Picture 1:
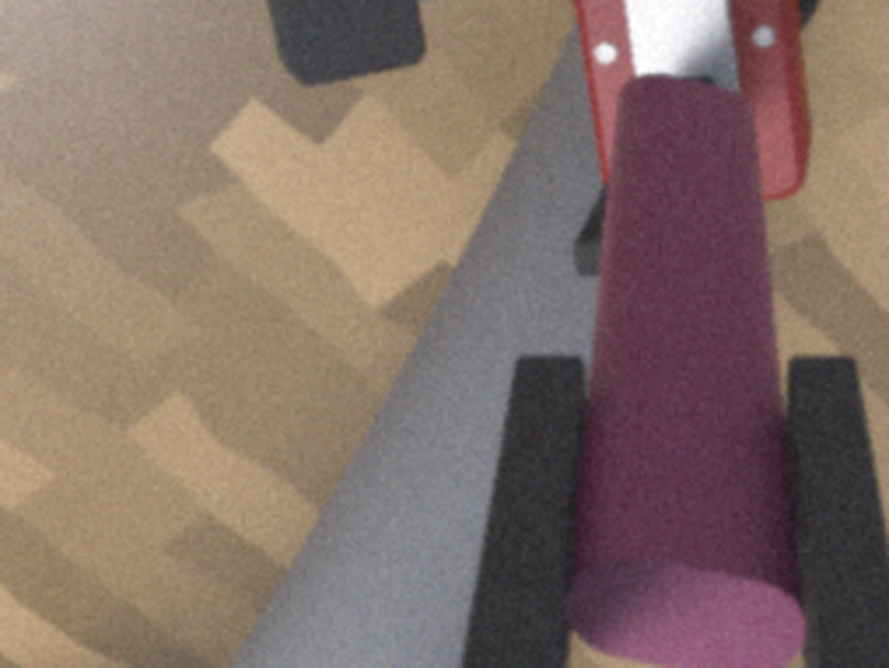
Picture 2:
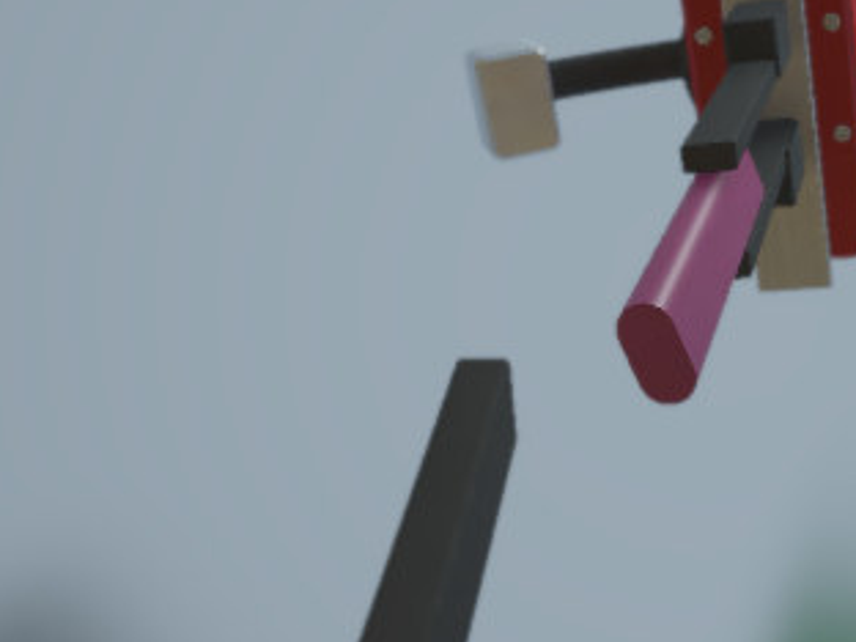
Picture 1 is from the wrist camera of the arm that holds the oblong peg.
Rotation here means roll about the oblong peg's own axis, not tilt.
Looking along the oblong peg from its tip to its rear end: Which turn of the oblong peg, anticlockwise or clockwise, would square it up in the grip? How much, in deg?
15 degrees clockwise
